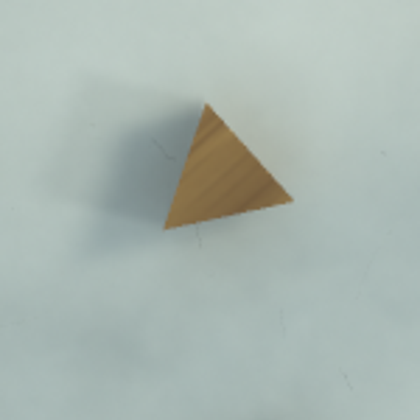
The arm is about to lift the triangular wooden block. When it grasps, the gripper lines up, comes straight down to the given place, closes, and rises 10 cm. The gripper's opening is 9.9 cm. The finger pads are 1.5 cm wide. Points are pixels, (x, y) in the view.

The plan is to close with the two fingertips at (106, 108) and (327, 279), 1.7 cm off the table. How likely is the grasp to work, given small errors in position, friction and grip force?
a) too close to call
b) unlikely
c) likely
a
